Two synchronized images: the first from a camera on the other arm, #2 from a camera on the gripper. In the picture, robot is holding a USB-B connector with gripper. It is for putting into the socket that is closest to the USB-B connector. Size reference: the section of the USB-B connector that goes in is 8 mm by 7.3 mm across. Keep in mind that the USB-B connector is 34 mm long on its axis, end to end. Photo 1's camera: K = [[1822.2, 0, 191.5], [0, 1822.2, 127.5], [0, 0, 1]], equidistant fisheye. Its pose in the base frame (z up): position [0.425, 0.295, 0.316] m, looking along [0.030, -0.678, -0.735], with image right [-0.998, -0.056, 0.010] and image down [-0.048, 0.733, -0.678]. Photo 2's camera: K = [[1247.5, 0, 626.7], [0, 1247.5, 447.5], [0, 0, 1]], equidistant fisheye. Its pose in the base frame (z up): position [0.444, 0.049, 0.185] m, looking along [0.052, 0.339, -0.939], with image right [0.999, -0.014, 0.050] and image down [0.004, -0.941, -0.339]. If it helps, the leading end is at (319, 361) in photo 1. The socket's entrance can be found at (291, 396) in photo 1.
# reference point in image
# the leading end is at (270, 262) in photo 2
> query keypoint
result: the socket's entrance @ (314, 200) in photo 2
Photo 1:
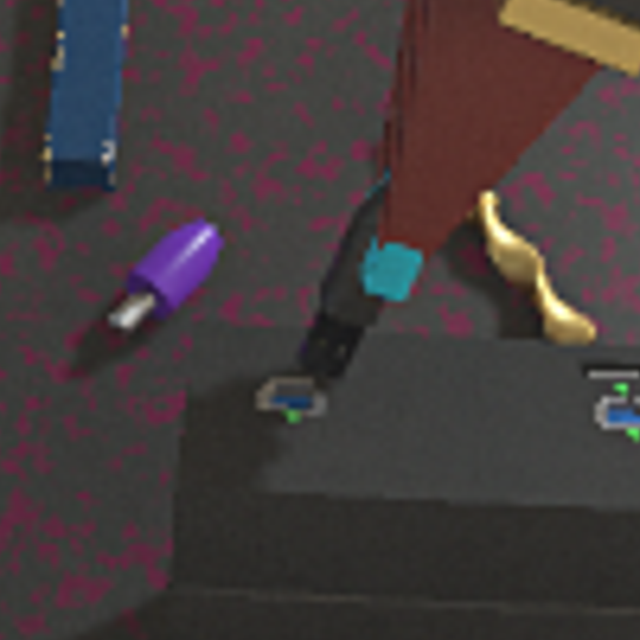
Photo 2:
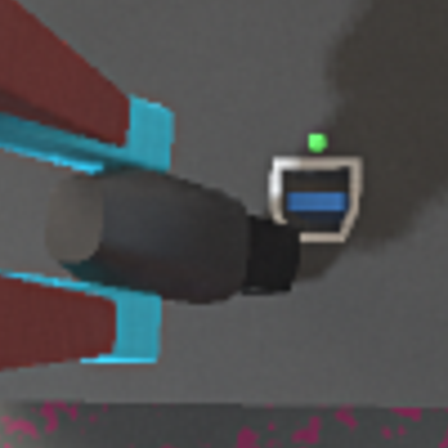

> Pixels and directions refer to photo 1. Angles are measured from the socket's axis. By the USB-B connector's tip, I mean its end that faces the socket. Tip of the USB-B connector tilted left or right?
Left

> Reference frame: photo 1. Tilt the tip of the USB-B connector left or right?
Right

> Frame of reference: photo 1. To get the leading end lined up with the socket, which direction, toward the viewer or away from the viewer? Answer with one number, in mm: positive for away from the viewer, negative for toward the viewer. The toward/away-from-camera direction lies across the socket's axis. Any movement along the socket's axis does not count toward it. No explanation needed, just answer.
-8

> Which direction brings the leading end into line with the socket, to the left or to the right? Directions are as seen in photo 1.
left

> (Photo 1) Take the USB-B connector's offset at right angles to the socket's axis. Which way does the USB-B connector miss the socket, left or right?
right

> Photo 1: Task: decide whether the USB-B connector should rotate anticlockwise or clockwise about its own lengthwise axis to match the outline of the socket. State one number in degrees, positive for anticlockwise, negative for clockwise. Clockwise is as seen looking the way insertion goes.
0
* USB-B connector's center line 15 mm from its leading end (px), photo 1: (353, 292)
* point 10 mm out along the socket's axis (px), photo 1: (295, 344)
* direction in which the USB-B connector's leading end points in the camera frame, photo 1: [-0.35, 0.83, 0.44]
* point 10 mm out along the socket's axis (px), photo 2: (296, 188)
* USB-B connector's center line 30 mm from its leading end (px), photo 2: (102, 224)
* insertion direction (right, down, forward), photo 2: [-0.04, -0.07, 1.00]
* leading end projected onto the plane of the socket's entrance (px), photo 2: (275, 264)
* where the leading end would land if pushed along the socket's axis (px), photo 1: (317, 374)

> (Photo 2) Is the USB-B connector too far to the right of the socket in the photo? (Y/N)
N

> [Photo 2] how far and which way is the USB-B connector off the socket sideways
5 mm left
